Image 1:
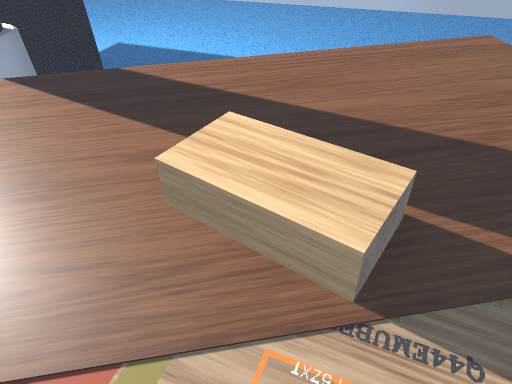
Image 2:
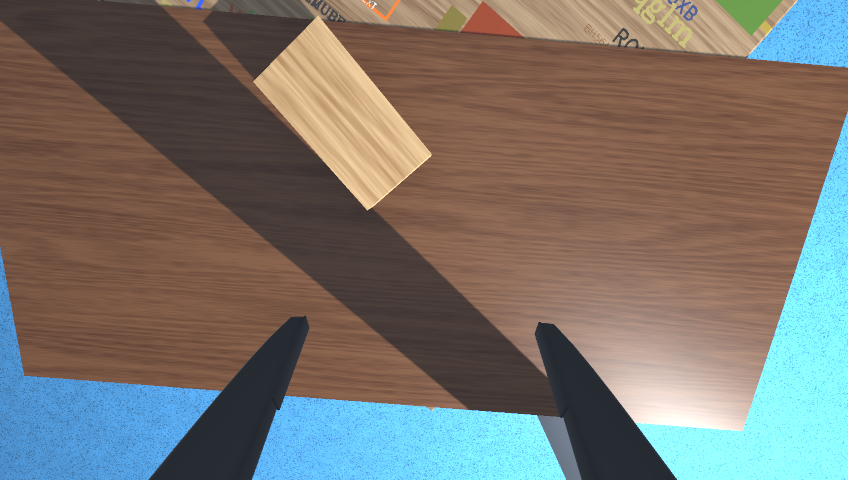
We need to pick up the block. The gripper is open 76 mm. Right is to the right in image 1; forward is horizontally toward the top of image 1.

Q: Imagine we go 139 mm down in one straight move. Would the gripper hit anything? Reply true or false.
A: false
